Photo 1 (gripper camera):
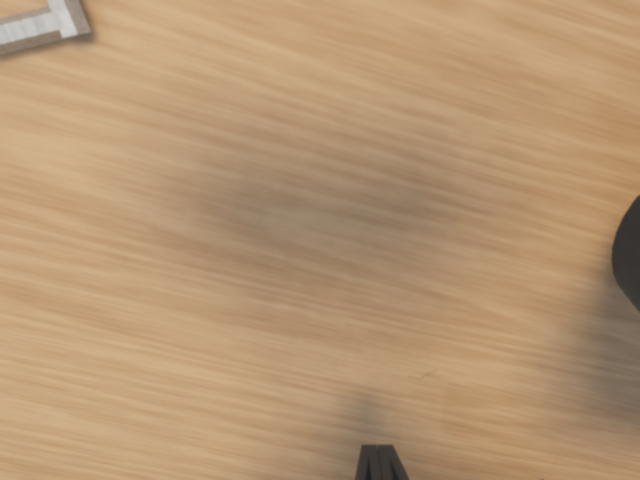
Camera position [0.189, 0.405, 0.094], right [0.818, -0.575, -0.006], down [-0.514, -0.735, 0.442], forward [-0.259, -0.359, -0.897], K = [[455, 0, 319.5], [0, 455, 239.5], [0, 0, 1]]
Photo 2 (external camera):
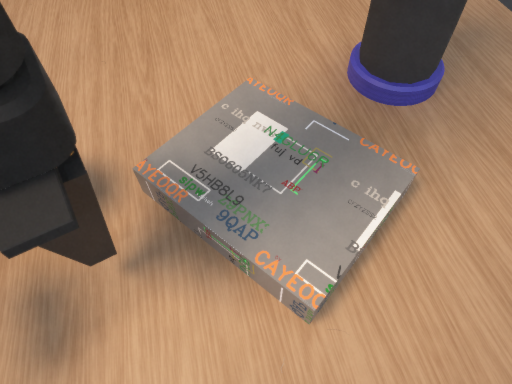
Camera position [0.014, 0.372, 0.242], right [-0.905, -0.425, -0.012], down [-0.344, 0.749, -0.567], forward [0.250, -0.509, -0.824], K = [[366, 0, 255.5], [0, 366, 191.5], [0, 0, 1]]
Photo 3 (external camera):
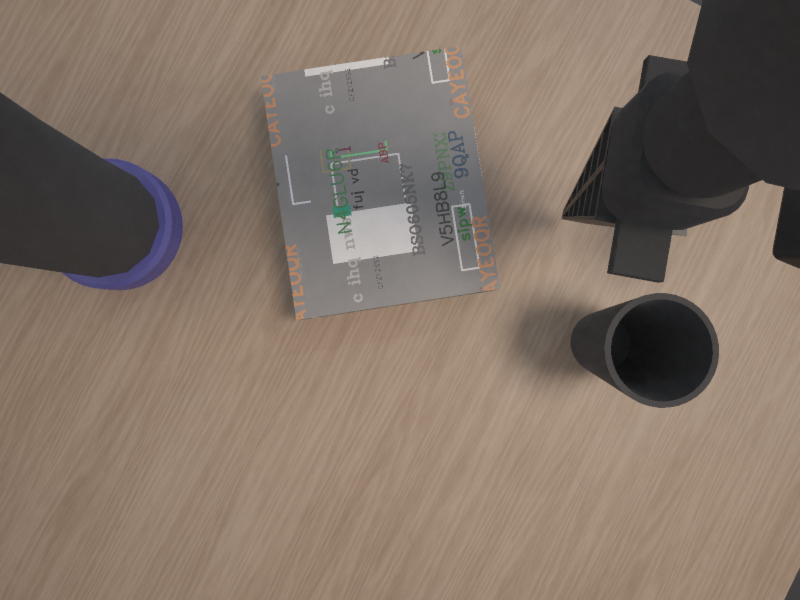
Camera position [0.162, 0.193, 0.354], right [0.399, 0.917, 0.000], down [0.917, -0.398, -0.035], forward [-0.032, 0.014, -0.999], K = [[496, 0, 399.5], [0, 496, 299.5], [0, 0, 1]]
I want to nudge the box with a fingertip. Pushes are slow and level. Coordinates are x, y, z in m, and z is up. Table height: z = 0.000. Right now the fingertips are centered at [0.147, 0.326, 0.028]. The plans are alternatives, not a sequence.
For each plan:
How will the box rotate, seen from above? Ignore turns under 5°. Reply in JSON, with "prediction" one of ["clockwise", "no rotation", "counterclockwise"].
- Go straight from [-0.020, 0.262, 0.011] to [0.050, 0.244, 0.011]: {"prediction": "clockwise"}
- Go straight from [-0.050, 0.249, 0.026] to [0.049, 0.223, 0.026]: {"prediction": "no rotation"}
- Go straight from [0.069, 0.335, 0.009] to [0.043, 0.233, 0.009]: {"prediction": "counterclockwise"}
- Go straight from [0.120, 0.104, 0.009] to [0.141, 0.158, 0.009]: {"prediction": "counterclockwise"}
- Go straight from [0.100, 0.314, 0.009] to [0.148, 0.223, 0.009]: {"prediction": "clockwise"}
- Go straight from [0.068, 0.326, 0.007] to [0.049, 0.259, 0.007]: {"prediction": "counterclockwise"}
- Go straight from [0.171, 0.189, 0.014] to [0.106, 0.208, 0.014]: {"prediction": "no rotation"}
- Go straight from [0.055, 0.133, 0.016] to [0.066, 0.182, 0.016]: {"prediction": "no rotation"}
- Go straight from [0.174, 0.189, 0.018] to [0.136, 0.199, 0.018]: {"prediction": "no rotation"}
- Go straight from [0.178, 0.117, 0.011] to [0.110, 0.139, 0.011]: {"prediction": "clockwise"}
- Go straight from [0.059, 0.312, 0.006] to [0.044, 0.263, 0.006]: {"prediction": "counterclockwise"}
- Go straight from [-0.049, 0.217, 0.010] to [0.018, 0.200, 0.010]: {"prediction": "counterclockwise"}
